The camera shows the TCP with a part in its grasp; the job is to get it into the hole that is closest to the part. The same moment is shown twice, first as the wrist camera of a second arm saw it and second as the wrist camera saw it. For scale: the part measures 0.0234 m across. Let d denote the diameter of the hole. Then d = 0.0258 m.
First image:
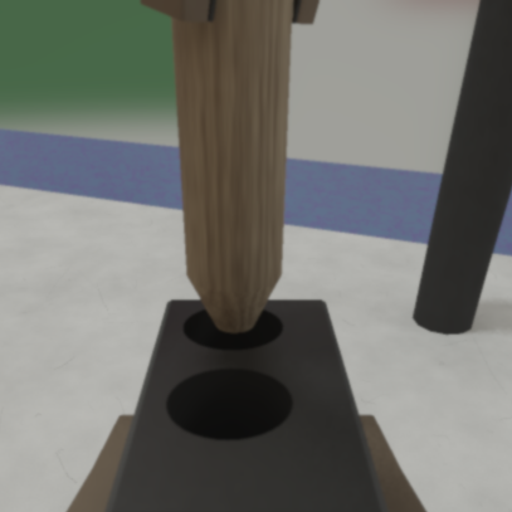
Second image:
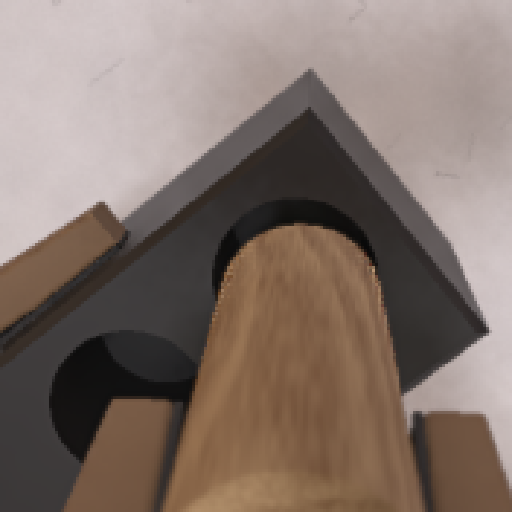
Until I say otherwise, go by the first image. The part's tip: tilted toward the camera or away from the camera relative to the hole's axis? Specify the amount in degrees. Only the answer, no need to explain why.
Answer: 0°
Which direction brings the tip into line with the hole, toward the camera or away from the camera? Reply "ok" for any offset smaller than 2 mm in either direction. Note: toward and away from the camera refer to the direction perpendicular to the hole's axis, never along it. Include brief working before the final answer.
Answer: The first image: tip at [234, 323], hole at [233, 325]
The second image: tip at [301, 278], hole at [295, 279]
Let g be the gap along the axis, d the offset away from the first image's camera, and s the offset to the right in the first image
s ≈ 0.5 mm
In the first image it looks 0.5 mm out along the axis: 0.89 g + 0.45 d = 0.5
In the second image it looks -0.2 mm out along the axis: 0.26 g - 0.67 d + 0.7 s = -0.2
Solving: g = 0.1 mm, d = 0.9 mm
Final answer: ok
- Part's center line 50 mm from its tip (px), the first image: [232, 108]
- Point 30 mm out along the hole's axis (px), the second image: [292, 337]
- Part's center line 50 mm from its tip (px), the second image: [298, 388]
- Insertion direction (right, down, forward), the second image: [0.02, -0.28, 0.96]
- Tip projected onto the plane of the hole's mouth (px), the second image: [301, 278]
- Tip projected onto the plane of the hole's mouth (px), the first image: [234, 324]
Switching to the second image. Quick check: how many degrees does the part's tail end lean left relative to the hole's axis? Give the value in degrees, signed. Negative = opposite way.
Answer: 0
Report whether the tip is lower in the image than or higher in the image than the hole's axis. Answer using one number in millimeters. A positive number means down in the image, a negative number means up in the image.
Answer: -0.2
